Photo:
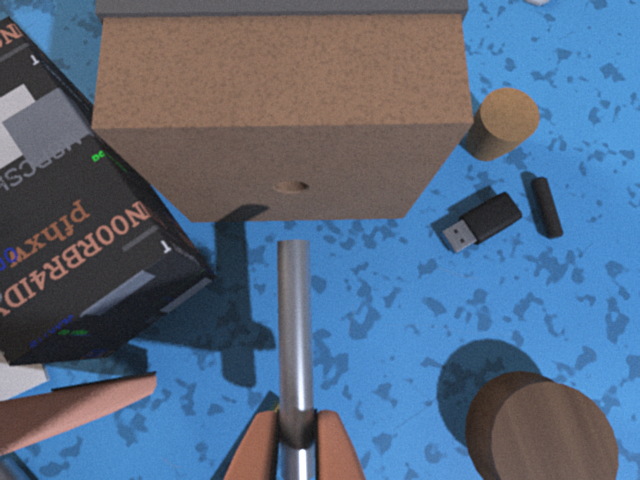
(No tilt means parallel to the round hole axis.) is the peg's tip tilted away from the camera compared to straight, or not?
no

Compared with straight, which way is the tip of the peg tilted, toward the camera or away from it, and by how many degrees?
Toward the camera, 7°

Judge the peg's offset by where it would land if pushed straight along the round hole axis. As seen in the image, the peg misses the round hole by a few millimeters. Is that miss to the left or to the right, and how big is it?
To the right, 0.7 mm
